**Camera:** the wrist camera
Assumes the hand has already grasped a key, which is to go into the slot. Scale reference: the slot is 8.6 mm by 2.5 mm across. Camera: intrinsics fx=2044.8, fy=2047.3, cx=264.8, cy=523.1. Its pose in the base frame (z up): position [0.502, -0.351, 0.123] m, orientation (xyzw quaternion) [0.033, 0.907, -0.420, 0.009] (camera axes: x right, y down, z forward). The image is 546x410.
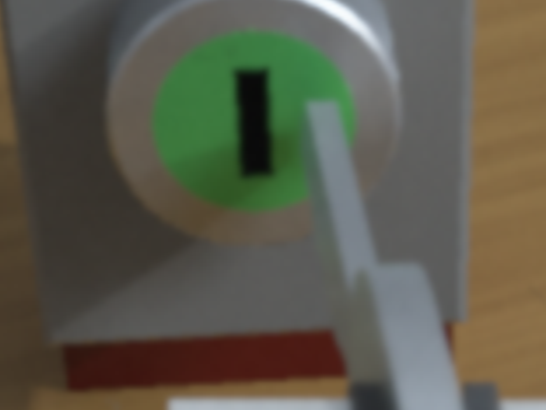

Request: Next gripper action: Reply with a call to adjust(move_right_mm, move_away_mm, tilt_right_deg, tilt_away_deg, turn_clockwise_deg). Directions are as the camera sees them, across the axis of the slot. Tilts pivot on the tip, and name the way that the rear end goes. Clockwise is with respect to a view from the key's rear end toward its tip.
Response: adjust(-4.2, -0.4, -4, 0, -2)

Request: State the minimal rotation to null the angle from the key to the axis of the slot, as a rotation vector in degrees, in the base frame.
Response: [0, 0, -4]

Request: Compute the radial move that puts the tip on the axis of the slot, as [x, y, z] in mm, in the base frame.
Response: [4.2, -0.1, 0.3]

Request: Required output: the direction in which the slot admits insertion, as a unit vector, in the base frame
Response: [-0.02, -1.00, 0.00]
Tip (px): (315, 132)
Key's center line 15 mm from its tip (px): (342, 251)
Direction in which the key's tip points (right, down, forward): [-0.10, -0.65, 0.76]
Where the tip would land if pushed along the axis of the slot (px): (314, 123)
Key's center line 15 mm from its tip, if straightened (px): (326, 251)
